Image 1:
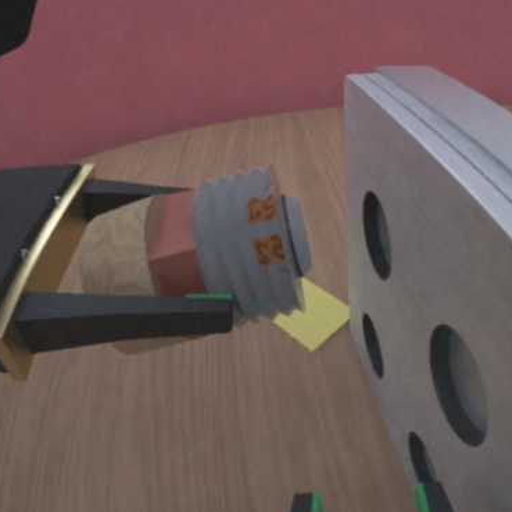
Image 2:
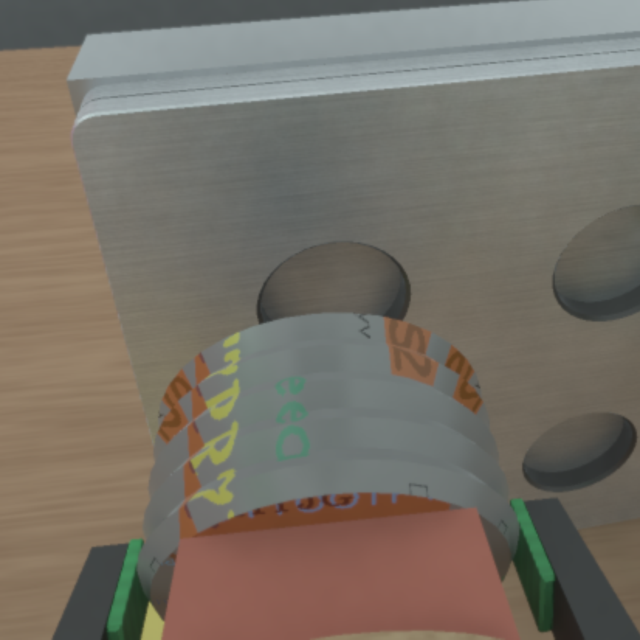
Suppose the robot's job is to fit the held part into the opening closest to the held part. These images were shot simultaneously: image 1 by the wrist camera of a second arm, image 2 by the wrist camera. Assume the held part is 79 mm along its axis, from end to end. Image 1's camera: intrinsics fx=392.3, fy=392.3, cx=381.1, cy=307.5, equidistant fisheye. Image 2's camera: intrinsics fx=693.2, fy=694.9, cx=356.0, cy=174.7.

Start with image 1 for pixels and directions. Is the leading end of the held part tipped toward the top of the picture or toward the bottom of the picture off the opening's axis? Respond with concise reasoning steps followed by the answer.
Leading end at [305, 233]
50 mm back along its center line: [181, 265]
If it were straight, that would be at [176, 261]
The difference has a component of 5.0 px toward the bottom of the picture
At about 2.64 px/mm, that's 5.0 / 2.64 = 1.9 mm
Its tail end leans asin(1.9 / 50) = 2° that way, so its leading end points toward the top of the picture
=> Up
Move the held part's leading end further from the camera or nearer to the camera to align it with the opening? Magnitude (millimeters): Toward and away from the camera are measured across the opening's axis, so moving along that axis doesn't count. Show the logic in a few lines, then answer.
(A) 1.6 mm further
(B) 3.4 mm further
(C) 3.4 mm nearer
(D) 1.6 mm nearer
Image 1: leading end at [305, 233], opening at [375, 235]
Image 2: leading end at [321, 389], opening at [335, 304]
Let g be the gap along the axis, d the offset away from image 1's camera, and s the offset downward in image 1
s ≈ -5.8 mm
In image 1 it looks 25.5 mm out along the axis: 0.96 g + 0.26 d + 0.01 s = 25.5
In image 2 it looks -5.9 mm across the axis (right is positive): -0.86 d + 0.51 s = -5.9
Solving: g = 25.7 mm, d = 3.4 mm
=> C
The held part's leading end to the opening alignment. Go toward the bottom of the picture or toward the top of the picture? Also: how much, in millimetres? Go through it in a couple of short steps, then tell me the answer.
Leading end at [305, 233], opening at [375, 235]
Gap along the axis ≈ 25.5 mm
Pushed straight in, it lands at [370, 221]
Its miss has a component of 15.2 px toward the top of the picture
Scale that way ≈ 2.6 px/mm
Offset = 15.2 / 2.6 = 5.8 mm
=> Down, 5.8 mm
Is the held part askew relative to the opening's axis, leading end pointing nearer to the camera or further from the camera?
Nearer
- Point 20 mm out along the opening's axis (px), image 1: [324, 245]
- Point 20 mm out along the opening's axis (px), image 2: [349, 372]
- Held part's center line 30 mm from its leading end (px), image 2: [332, 554]
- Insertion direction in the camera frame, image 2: [-0.17, -0.51, 0.84]
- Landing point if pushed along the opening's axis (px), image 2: [306, 299]
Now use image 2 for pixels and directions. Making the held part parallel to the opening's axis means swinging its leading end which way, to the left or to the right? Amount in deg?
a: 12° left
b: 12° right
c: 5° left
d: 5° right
c
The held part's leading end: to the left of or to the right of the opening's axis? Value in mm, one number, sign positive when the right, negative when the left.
-6.0
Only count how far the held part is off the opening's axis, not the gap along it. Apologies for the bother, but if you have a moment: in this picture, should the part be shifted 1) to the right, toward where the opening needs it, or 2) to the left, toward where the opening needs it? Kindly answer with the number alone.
1
